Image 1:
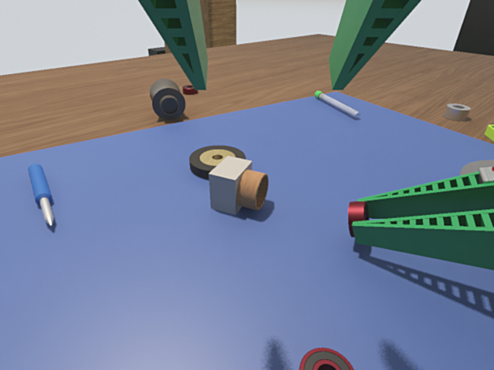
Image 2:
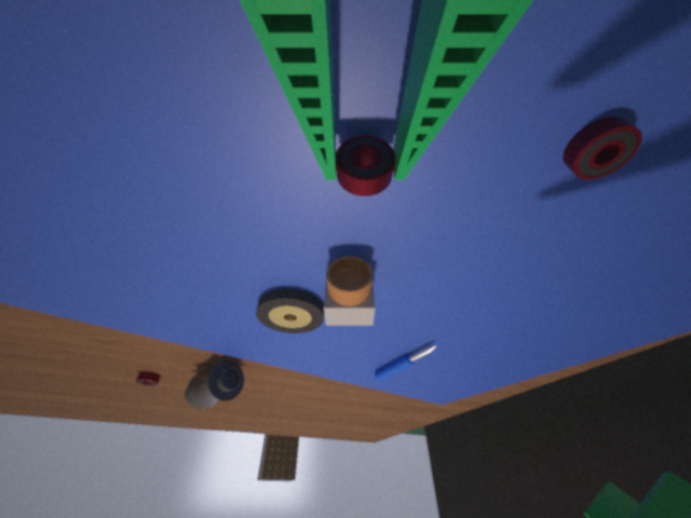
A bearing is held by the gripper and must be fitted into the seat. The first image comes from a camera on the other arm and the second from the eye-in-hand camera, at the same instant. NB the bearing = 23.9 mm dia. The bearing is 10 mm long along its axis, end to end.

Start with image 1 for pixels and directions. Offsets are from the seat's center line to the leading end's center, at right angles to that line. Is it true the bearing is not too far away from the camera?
Yes
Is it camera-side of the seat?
Yes.
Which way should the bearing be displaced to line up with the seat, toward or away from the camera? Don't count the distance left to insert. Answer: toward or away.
away
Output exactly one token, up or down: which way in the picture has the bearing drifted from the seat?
down
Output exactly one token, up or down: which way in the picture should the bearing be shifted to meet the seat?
up
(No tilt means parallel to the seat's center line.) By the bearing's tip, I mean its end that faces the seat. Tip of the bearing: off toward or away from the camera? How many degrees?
Away, 11°
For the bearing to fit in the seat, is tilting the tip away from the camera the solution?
No
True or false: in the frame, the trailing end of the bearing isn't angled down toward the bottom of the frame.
True
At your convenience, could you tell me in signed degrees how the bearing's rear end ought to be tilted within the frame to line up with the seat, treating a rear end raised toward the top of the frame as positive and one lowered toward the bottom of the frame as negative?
-15°
